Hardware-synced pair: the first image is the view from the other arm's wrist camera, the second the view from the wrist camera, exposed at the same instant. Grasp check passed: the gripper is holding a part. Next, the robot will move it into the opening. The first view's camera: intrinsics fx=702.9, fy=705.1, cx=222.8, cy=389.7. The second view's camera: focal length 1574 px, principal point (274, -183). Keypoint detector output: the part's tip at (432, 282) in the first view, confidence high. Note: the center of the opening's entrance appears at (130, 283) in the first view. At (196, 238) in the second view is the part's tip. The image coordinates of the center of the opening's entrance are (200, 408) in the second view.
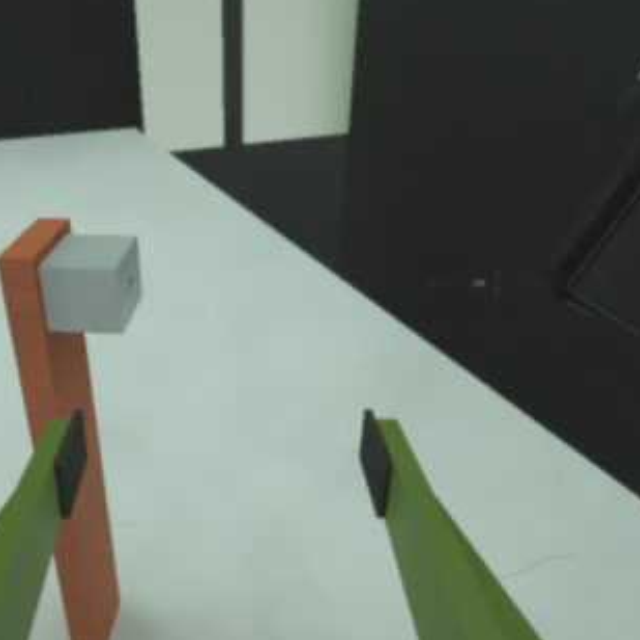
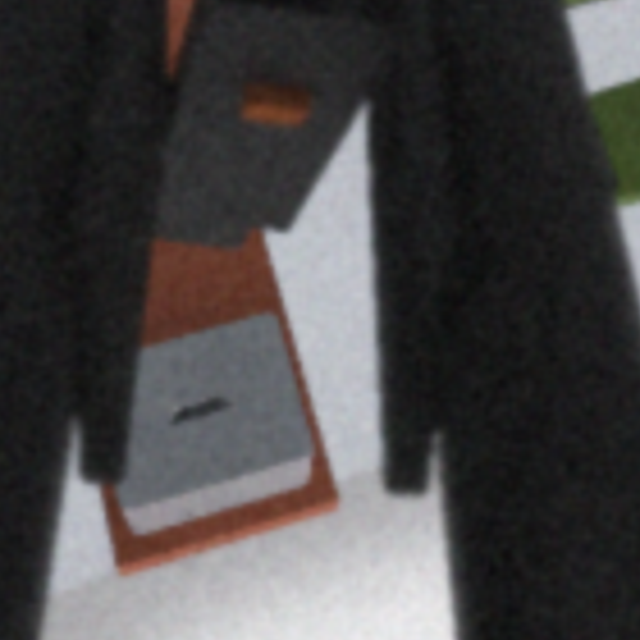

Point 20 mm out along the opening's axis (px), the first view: (218, 286)
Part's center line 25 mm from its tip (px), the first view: (561, 285)
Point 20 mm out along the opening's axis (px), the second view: (192, 362)
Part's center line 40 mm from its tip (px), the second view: (293, 13)
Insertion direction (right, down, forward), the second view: [0.00, 0.54, 0.84]
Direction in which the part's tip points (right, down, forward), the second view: [-0.16, 0.51, 0.85]
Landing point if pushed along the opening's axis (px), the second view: (221, 431)
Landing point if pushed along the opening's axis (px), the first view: (127, 274)

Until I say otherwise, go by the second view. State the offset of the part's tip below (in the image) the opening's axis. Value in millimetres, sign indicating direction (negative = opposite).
2.4

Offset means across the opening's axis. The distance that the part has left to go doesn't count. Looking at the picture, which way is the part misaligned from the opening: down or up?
Down

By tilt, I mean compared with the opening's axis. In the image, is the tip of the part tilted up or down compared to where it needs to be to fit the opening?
up

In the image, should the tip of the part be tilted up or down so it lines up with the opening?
down

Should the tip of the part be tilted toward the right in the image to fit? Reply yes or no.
yes

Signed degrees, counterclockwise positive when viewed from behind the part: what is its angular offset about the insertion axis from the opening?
-20

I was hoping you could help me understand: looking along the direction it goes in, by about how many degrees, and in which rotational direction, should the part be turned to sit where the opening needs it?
20° counterclockwise

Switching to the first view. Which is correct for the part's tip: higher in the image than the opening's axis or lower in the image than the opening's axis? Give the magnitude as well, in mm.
Higher, 2.1 mm

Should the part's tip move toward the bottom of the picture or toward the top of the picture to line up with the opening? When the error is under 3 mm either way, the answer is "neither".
neither
